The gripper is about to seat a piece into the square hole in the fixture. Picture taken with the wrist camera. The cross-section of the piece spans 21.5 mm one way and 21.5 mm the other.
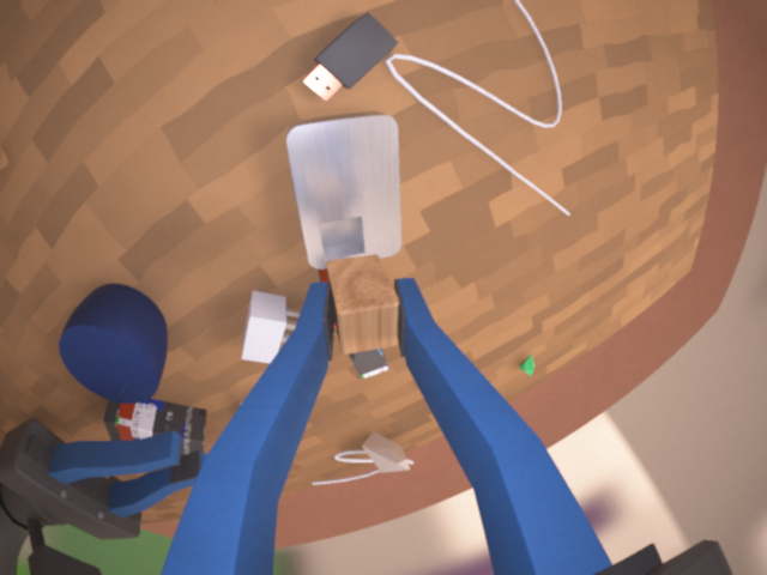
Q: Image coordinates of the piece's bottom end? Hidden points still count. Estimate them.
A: x=352, y=277
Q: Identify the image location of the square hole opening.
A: x=342, y=239
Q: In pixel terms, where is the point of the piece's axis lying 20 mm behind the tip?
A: x=362, y=306
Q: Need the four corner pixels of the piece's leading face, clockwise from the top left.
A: x=328, y=261, x=374, y=255, x=374, y=291, x=332, y=298
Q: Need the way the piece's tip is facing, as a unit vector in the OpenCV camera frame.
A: [-0.25, -0.58, 0.77]
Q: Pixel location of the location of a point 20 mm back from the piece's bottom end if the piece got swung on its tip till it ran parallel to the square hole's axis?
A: x=362, y=306
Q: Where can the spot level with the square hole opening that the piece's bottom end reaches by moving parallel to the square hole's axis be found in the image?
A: x=340, y=238
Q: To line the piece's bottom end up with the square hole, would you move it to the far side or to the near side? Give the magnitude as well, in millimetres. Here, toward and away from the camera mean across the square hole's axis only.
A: 0.8 mm to the far side
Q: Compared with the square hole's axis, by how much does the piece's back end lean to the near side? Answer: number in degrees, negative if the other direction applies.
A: 0
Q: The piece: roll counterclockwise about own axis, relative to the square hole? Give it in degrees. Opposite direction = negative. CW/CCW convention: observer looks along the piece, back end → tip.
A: -4
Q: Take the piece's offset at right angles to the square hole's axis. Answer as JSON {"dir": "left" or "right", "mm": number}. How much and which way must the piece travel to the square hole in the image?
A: {"dir": "right", "mm": 1.1}
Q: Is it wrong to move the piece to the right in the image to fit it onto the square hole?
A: No
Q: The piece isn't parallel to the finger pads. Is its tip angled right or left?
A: left
